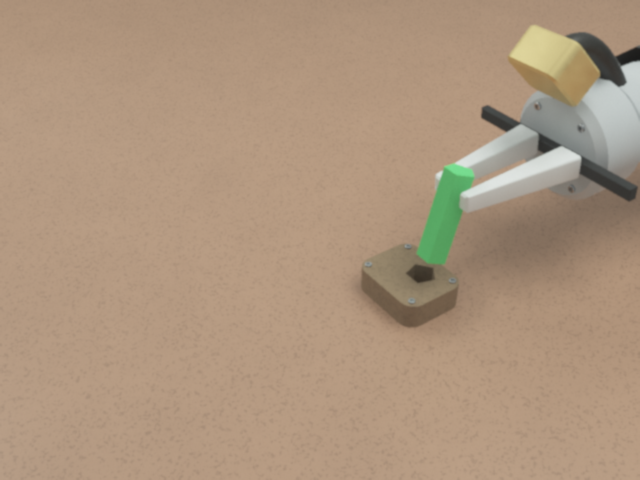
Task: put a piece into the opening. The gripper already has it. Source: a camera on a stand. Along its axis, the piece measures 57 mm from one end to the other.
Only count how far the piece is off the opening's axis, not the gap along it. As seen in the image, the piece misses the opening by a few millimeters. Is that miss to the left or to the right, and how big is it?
To the right, 5 mm
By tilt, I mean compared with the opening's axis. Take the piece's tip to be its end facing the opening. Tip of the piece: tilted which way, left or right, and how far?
11° to the left
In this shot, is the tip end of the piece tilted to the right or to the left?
It's tilted to the left.
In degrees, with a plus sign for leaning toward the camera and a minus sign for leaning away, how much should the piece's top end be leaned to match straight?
+11°
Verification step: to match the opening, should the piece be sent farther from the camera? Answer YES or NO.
YES
